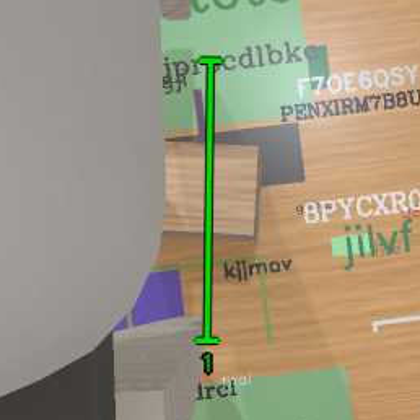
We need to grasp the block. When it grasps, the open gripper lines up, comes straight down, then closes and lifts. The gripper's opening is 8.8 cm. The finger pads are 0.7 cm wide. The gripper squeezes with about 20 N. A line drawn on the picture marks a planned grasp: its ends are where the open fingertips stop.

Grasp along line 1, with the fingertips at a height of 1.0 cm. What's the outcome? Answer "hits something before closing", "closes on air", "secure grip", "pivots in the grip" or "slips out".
secure grip
